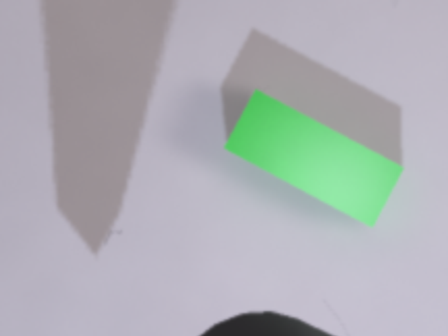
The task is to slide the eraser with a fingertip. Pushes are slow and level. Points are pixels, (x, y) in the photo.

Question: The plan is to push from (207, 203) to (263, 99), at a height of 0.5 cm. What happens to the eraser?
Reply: It slides, and turns clockwise by about 45° (seen from above).
